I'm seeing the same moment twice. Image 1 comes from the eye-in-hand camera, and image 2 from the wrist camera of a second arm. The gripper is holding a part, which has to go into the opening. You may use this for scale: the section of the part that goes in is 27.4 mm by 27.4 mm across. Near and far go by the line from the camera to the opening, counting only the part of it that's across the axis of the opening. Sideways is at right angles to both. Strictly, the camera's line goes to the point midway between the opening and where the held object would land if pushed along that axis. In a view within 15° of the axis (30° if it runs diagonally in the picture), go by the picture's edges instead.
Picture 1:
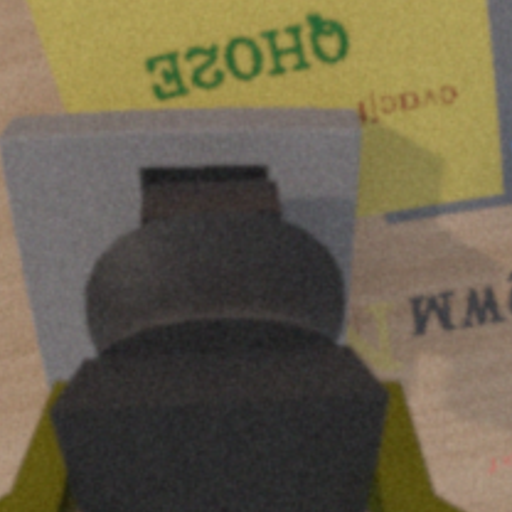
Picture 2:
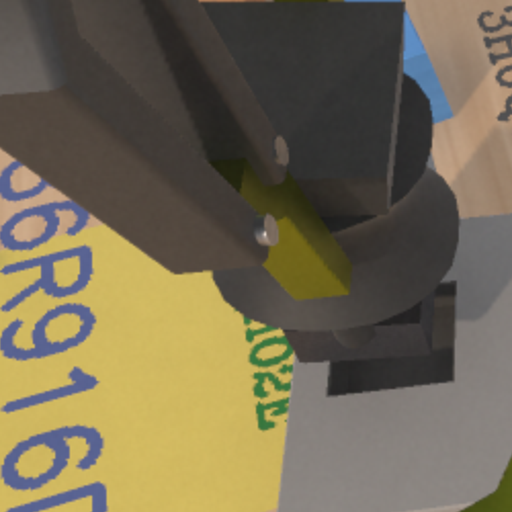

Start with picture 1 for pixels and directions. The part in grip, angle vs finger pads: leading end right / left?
left
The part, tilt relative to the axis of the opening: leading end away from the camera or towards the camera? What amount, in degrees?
5 degrees towards
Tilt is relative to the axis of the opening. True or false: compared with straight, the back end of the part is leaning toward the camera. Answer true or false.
false
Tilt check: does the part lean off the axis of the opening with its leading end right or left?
left
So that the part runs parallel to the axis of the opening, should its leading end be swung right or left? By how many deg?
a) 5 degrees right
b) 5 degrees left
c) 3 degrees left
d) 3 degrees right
a
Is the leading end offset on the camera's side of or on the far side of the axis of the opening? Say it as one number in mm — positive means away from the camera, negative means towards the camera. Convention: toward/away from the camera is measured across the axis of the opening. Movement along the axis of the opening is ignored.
-2.2
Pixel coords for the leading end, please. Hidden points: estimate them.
[212, 233]
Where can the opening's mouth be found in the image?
[206, 222]
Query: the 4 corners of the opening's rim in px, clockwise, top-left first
[141, 168], [267, 167], [267, 273], [151, 274]
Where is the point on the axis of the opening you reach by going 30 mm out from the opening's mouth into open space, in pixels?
[196, 296]
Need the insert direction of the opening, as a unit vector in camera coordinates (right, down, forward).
[0.00, -0.65, 0.76]
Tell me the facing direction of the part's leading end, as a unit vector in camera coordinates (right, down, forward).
[-0.08, -0.72, 0.69]
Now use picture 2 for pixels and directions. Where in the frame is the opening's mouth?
[393, 336]
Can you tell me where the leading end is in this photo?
[372, 312]
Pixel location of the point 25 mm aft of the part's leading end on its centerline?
[343, 242]
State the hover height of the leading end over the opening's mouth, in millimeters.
8.4
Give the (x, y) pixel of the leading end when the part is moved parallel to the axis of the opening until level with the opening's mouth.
[385, 331]
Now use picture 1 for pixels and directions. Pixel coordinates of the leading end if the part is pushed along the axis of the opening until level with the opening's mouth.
[214, 215]
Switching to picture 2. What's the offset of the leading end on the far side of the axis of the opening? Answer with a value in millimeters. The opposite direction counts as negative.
2.6
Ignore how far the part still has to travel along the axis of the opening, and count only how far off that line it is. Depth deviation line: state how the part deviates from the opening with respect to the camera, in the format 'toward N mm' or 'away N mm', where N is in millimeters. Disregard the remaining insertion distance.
away 2.6 mm
